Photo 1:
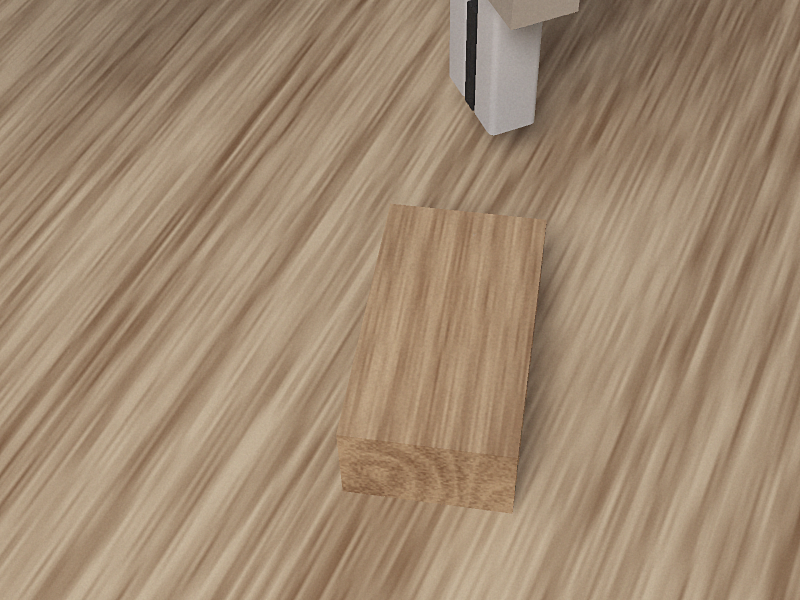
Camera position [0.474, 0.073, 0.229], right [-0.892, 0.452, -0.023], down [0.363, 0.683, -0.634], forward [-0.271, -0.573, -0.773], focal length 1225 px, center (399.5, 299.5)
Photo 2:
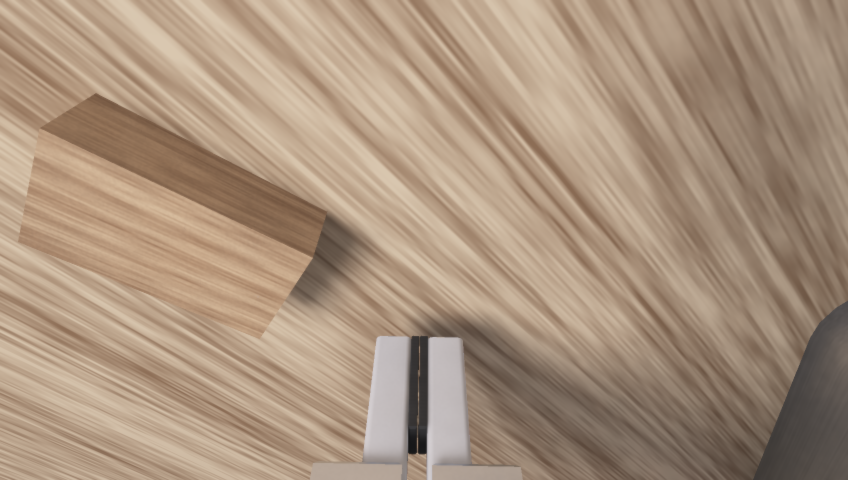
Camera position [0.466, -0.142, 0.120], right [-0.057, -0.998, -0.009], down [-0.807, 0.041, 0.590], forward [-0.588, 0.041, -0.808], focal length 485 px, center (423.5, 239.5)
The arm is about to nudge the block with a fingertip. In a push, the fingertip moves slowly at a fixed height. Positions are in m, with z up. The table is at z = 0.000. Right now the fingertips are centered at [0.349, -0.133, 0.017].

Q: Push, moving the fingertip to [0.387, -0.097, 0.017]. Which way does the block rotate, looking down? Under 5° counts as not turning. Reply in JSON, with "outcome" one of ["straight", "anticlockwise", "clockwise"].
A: {"outcome": "anticlockwise"}
